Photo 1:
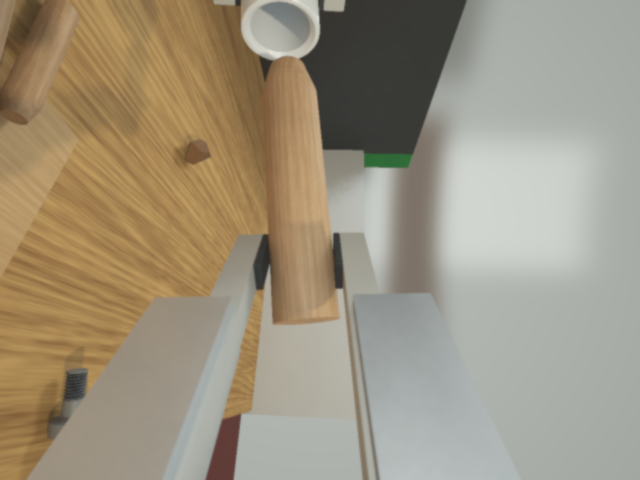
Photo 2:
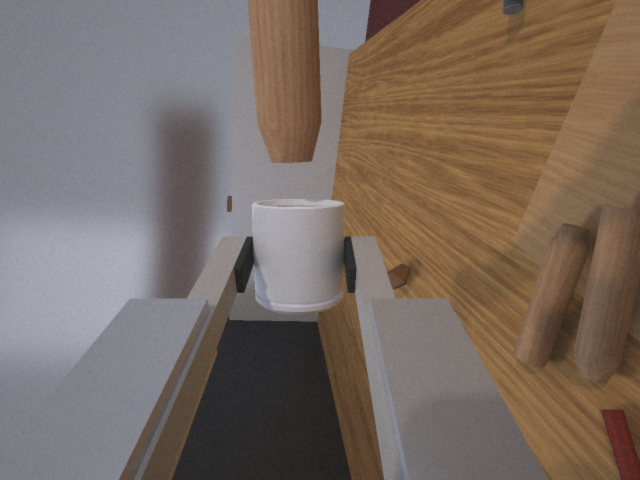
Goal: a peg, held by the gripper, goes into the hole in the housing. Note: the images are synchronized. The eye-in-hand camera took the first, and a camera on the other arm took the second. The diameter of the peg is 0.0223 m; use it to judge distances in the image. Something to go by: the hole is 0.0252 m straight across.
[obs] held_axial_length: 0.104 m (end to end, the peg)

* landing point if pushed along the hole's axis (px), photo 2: x=292, y=201
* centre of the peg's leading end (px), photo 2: x=291, y=161
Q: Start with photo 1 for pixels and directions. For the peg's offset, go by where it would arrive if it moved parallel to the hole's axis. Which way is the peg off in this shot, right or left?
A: It's off to the right.
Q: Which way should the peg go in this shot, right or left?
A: It should go left.
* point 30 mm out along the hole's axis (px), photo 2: x=297, y=113
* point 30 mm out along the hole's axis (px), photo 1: x=282, y=95
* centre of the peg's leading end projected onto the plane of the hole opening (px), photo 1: x=286, y=41
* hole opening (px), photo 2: x=298, y=202
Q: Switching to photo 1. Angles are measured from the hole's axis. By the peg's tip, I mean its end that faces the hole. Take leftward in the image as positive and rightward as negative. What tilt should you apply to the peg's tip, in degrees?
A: -2°
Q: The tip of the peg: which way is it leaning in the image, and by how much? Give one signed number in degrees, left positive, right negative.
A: 2°
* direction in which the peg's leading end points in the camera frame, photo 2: [0.03, 0.96, 0.26]
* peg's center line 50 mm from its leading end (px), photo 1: x=295, y=175
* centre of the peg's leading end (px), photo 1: x=287, y=69
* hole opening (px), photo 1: x=280, y=33
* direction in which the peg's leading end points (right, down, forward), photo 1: [-0.09, -0.95, 0.30]
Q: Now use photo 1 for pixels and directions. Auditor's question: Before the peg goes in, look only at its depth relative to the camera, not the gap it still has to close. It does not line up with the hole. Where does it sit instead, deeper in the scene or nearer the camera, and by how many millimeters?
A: Deeper in the scene, 5 mm
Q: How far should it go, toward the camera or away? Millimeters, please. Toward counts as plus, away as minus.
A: +5 mm
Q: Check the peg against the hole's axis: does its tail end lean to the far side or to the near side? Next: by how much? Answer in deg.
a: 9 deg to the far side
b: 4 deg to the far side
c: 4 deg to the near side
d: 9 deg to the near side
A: c
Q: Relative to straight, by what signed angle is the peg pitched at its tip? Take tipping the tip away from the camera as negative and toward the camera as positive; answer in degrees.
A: -4°
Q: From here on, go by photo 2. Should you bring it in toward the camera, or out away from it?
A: In toward the camera
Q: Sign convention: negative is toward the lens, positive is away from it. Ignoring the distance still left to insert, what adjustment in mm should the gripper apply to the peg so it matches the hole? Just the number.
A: -5
